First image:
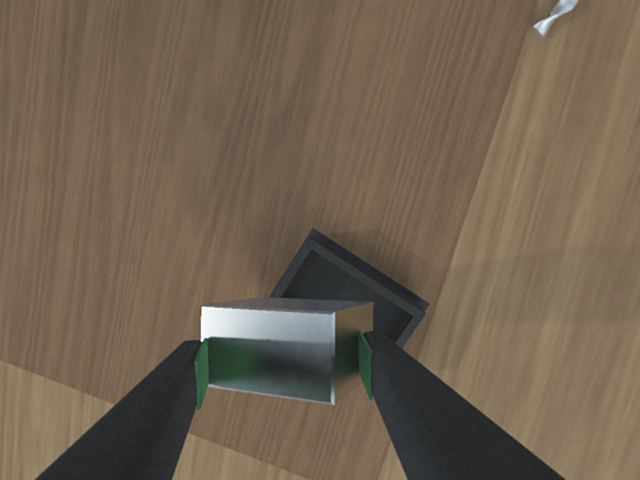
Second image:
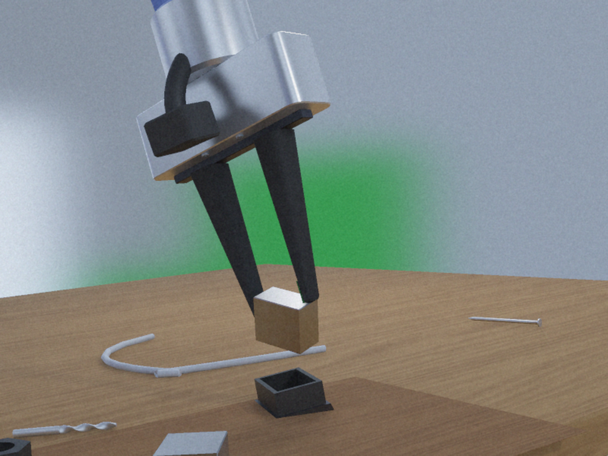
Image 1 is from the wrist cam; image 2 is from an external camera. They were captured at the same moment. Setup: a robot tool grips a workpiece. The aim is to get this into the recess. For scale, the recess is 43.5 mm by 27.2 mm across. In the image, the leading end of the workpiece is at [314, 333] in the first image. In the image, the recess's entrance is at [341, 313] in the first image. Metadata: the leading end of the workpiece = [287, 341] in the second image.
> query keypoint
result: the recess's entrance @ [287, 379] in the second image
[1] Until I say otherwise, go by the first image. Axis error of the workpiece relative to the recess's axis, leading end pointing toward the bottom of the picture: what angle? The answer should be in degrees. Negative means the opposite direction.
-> +6
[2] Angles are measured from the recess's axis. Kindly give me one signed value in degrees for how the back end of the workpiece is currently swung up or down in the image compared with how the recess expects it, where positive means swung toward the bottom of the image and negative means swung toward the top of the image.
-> -6°
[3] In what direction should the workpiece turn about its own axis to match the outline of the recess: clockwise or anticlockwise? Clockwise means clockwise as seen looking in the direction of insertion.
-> clockwise
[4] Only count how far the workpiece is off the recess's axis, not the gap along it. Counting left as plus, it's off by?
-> 6.0 mm
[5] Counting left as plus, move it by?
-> -6.0 mm
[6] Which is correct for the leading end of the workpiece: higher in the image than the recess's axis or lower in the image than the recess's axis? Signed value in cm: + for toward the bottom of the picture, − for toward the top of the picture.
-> +0.06
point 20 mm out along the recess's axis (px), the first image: [336, 327]
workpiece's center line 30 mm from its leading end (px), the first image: [266, 350]
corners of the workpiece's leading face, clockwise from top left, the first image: [264, 298], [371, 303], [371, 372], [263, 360]
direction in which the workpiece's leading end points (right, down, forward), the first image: [0.40, 0.05, 0.91]
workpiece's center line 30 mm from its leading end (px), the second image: [285, 300]
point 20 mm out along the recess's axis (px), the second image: [281, 351]
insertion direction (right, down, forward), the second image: [0.18, 0.98, 0.08]
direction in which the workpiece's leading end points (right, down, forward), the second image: [0.03, 0.94, 0.33]
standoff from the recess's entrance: 2.64 cm
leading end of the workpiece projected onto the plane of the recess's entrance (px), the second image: [294, 379]
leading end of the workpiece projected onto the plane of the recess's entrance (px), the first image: [324, 314]
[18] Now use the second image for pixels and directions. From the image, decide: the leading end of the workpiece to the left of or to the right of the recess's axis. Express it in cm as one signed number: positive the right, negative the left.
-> +0.48
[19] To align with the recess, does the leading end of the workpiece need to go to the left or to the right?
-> left
